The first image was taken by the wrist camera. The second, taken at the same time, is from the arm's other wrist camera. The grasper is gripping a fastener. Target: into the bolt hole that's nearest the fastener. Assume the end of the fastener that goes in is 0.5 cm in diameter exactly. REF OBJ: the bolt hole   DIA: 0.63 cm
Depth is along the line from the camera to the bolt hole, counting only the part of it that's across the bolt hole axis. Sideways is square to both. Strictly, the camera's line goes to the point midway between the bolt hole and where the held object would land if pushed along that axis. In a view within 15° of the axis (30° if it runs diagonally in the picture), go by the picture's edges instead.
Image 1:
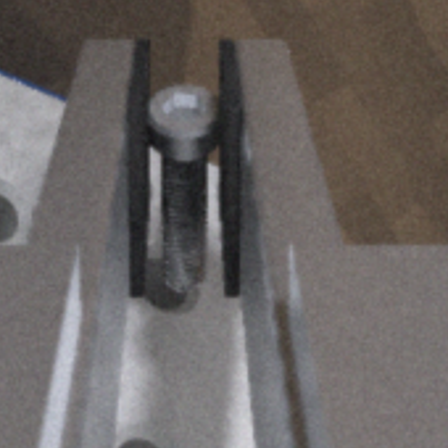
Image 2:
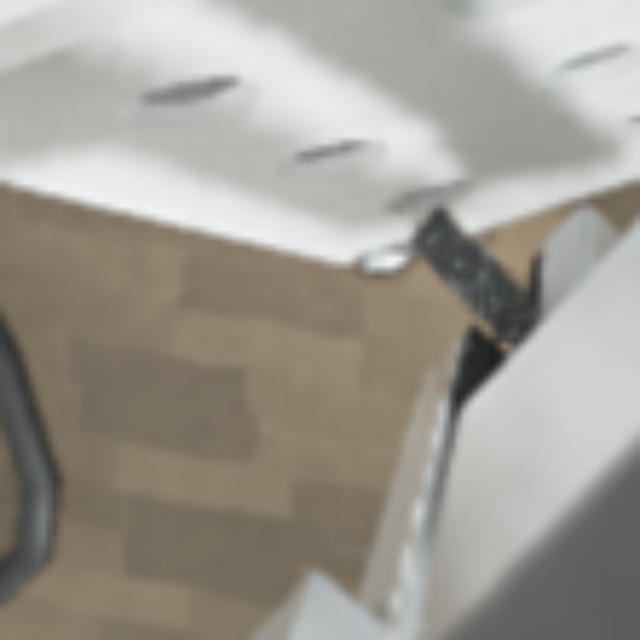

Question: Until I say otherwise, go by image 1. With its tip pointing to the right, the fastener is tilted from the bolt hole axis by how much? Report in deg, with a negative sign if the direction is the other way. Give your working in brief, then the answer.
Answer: Tip at (184, 274)
20 mm back along its center line: (184, 141)
If it were straight, that would be at (278, 175)
The difference has a component of 91.3 px to the left
At about 10.07 px/mm, that's 91.3 / 10.07 = 9.1 mm
Its tail end leans asin(9.1 / 20) = 27° that way, so its tip points to the right
Final answer: 27

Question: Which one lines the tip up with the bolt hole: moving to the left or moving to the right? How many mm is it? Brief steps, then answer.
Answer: Tip at (184, 274), bolt hole at (167, 278)
Gap along the axis ≈ 2.1 mm
Pushed straight in, it lands at (175, 284)
Its miss has a component of 9.5 px to the right
Scale that way ≈ 9.14 px/mm
Offset = 9.5 / 9.14 = 1.0 mm
Final answer: left, 1.0 mm
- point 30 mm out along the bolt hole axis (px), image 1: (312, 124)
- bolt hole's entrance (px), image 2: (431, 197)
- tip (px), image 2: (425, 224)
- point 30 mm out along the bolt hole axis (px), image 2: (519, 542)
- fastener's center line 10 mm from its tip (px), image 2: (504, 306)
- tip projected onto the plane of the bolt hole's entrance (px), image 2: (419, 201)

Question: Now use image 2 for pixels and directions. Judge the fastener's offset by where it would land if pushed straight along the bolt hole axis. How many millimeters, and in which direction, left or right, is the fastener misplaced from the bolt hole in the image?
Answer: 1.1 mm, left

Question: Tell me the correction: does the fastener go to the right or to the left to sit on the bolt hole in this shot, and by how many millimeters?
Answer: To the right, 1.1 millimeters

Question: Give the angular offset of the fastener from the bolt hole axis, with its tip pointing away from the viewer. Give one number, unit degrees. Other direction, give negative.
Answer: 4

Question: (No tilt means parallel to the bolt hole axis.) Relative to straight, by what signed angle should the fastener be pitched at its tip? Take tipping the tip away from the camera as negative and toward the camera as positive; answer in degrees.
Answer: +4°
